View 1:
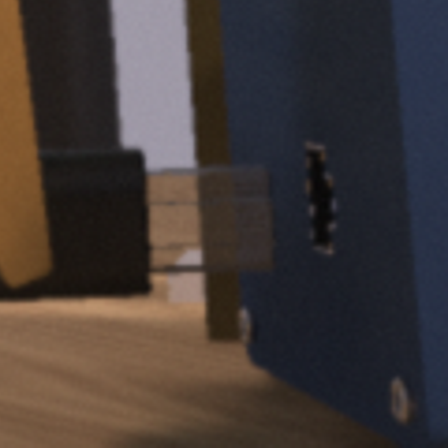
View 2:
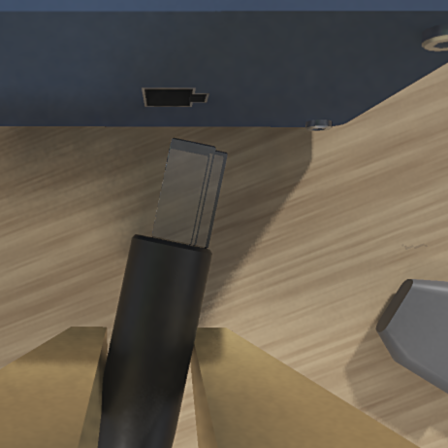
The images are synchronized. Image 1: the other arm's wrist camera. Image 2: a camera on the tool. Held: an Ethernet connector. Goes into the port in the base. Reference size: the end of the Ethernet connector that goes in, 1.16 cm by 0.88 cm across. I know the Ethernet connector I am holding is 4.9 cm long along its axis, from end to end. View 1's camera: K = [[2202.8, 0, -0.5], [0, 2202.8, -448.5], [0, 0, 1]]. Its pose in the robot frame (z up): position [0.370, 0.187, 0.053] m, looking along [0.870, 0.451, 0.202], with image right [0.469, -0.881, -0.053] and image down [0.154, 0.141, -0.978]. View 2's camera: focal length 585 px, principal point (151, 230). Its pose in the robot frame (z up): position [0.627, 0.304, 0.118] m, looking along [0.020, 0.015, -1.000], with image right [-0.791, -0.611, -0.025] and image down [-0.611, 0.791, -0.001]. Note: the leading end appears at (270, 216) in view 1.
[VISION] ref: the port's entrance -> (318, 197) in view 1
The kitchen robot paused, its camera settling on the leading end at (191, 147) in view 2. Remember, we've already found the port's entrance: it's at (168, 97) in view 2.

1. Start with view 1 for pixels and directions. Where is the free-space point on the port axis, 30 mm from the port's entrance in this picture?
(83, 214)
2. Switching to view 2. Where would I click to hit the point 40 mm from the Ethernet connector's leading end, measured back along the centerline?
(139, 398)
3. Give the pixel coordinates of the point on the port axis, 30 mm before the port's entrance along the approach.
(167, 292)
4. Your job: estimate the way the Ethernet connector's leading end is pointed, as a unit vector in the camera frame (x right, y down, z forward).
[0.20, -0.98, 0.01]
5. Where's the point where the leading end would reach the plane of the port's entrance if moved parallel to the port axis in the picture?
(191, 99)
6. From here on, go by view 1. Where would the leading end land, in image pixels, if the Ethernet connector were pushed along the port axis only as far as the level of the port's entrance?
(328, 212)
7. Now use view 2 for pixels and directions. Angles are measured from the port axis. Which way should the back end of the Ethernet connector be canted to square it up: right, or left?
It should be canted right.
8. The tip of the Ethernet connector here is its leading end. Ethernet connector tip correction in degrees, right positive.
-11.3
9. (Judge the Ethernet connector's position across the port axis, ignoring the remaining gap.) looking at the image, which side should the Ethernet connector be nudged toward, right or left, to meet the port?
left
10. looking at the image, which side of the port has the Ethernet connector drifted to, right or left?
right
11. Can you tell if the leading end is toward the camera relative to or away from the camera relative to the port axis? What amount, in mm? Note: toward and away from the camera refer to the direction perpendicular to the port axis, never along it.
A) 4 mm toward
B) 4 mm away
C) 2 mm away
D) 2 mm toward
C
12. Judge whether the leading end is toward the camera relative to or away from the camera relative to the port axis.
away
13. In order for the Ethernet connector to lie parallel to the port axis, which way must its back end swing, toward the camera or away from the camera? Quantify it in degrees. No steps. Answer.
away, 0.9 degrees
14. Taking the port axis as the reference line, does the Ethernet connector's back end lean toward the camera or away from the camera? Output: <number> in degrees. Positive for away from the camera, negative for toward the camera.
-0.9
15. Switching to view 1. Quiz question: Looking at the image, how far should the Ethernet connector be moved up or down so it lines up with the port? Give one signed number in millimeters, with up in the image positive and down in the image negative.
+2 mm
